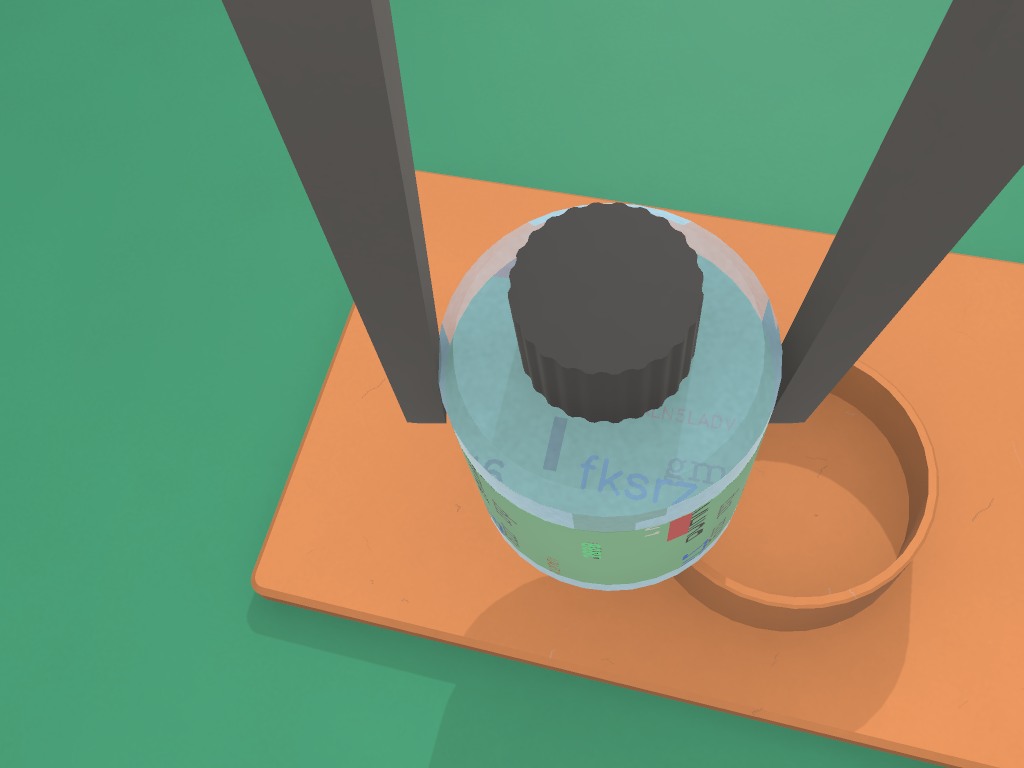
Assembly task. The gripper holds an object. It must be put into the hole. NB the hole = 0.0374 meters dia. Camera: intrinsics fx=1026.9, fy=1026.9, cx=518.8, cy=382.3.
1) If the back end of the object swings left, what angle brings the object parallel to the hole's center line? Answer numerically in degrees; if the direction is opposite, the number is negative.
1.0
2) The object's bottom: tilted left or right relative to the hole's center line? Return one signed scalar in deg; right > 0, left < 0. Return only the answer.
-1.0
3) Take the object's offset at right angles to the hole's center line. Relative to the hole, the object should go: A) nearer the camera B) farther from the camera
B
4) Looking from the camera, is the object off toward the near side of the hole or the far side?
Near side
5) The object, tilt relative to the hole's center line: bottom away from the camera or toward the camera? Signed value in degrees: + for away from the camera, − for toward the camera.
3.2
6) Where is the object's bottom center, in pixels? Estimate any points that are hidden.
(609, 463)
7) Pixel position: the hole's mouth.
(789, 465)
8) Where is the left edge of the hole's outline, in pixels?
(656, 441)
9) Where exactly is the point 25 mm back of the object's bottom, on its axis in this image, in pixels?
(607, 394)
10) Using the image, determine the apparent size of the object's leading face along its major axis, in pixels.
232 px
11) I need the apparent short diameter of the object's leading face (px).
218 px
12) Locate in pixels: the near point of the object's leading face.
(586, 575)
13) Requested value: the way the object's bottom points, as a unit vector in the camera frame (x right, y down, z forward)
[0.09, 0.39, 0.92]
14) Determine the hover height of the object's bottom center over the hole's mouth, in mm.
5.7 mm
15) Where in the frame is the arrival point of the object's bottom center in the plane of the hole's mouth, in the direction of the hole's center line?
(610, 478)
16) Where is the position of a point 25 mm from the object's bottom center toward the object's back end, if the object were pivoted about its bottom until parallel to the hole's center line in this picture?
(606, 382)
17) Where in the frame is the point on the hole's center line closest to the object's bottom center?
(795, 449)
